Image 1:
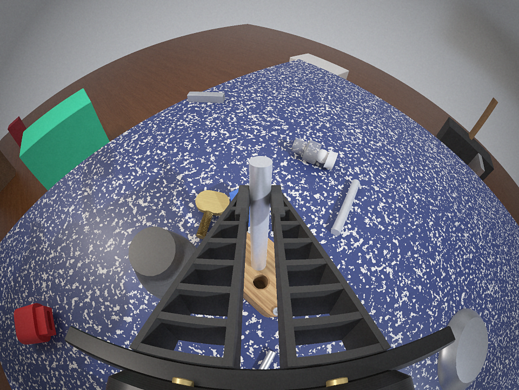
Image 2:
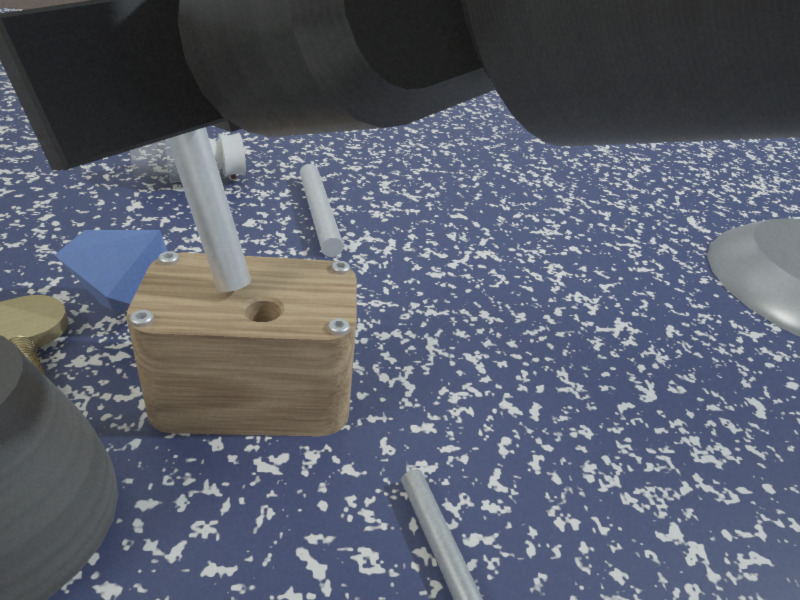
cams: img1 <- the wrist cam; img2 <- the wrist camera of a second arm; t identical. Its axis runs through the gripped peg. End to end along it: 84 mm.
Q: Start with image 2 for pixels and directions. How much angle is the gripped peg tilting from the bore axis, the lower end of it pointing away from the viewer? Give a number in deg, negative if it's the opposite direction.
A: -13
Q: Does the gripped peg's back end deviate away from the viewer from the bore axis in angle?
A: yes
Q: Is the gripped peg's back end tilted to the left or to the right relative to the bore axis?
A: left
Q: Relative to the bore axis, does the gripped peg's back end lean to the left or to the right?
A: left
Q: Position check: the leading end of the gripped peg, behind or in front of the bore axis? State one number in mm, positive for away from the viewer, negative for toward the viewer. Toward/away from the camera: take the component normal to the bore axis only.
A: 9.1
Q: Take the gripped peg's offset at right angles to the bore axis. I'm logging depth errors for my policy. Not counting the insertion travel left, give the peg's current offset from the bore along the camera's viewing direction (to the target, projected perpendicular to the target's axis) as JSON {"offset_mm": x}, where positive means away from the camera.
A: {"offset_mm": 9.1}
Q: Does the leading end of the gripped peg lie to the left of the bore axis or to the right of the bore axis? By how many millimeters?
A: 8.4 mm left
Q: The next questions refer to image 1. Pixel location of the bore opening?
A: (260, 281)
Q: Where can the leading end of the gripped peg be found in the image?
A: (258, 264)
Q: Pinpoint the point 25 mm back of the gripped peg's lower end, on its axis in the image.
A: (259, 243)
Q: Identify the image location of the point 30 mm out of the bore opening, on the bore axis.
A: (264, 272)
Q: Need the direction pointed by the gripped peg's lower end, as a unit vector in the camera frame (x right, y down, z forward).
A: [-0.02, 0.78, 0.62]
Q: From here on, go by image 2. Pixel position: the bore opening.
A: (263, 308)
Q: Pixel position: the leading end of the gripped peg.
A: (234, 283)
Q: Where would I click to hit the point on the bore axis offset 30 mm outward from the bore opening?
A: (259, 225)
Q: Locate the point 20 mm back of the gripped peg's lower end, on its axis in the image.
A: (215, 224)
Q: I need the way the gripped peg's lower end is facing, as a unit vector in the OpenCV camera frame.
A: [0.15, 0.88, 0.45]
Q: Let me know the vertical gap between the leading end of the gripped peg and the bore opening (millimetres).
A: 3.5
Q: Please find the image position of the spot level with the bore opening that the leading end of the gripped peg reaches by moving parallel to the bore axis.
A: (234, 292)
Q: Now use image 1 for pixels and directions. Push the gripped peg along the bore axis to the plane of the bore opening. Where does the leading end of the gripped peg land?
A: (258, 265)
